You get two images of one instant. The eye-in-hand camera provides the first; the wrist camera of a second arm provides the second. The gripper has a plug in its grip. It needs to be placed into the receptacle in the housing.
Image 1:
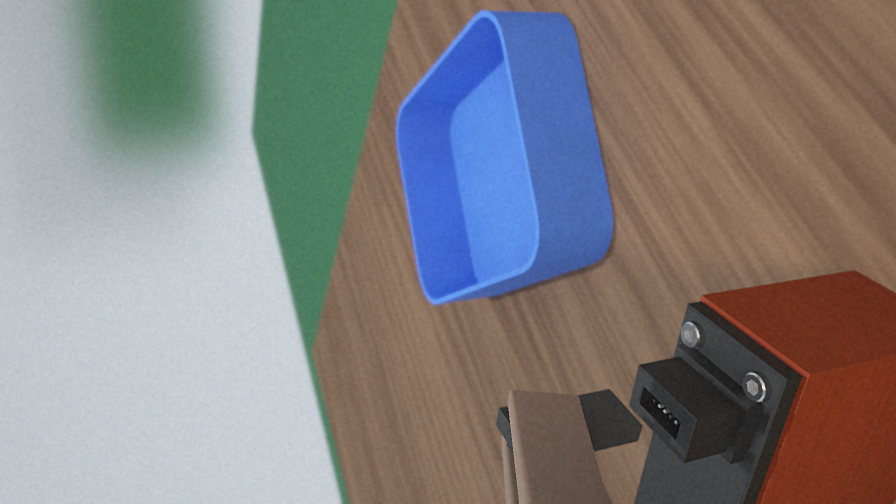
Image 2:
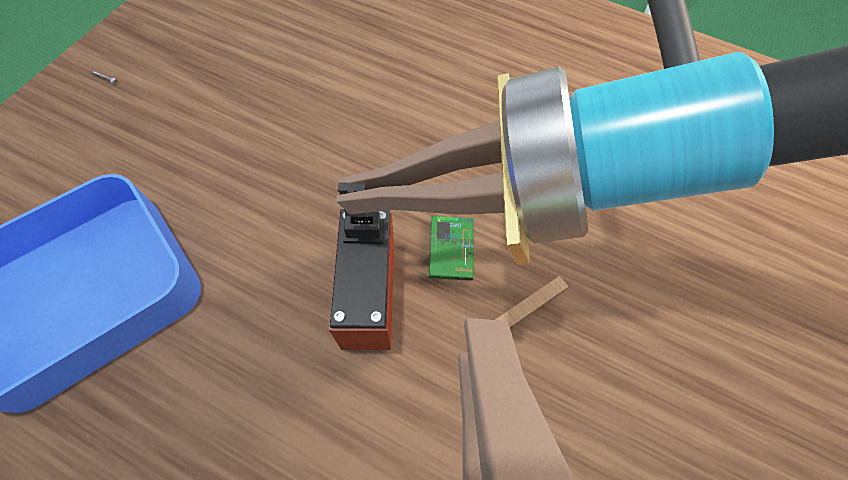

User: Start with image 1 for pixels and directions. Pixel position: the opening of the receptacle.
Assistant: (659, 412)
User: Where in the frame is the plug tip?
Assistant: (624, 414)
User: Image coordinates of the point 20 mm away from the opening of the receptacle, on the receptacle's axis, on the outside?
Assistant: (586, 429)
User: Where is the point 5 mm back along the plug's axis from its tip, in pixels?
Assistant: (606, 418)
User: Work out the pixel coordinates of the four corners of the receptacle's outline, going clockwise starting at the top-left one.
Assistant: (643, 386), (681, 422), (675, 440), (639, 403)
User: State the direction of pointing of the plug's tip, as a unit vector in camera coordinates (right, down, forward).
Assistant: [0.91, -0.09, 0.40]
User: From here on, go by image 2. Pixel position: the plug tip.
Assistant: (357, 213)
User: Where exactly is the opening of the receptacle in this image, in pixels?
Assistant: (361, 220)
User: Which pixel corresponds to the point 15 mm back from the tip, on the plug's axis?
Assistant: (354, 200)
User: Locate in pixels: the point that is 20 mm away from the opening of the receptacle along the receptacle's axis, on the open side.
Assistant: (358, 203)
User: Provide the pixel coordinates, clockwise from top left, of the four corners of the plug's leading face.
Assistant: (346, 209), (368, 210), (367, 217), (345, 216)
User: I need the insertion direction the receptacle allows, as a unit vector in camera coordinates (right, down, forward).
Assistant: [-0.03, 0.43, 0.90]
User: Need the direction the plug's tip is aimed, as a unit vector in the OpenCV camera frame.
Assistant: [-0.03, 0.44, 0.90]
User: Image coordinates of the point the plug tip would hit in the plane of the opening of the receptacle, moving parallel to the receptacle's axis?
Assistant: (358, 220)
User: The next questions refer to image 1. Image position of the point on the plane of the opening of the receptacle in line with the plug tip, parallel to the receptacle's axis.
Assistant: (653, 407)
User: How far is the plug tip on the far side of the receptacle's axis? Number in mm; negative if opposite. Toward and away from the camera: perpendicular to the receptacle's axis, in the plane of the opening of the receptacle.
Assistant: 1.4
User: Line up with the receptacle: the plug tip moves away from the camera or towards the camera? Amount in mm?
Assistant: 1.4 mm towards
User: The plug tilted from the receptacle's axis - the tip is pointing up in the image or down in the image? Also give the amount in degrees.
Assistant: 0.4 degrees down
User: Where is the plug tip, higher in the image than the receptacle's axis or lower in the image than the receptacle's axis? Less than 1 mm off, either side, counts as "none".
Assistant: Higher
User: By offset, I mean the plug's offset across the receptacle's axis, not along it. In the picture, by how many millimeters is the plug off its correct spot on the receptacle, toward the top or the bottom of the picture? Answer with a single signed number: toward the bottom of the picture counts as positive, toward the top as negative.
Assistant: -1.4 mm
